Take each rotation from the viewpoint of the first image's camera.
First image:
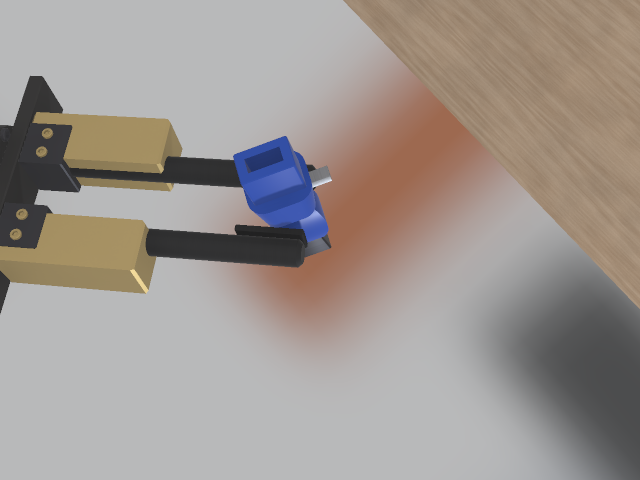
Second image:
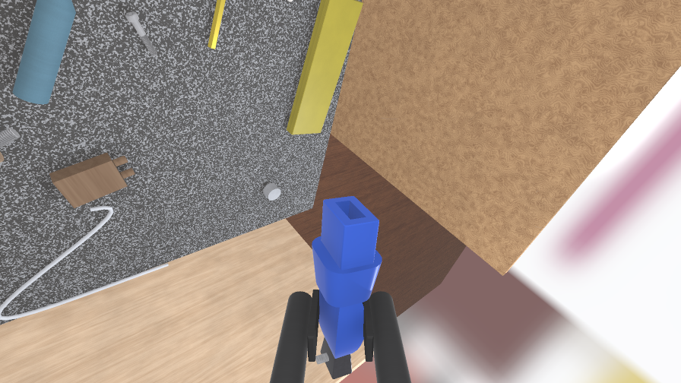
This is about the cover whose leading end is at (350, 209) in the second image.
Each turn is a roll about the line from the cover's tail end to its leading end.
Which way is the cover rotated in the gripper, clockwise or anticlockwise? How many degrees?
anticlockwise, 23.6°
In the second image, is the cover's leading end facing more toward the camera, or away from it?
toward
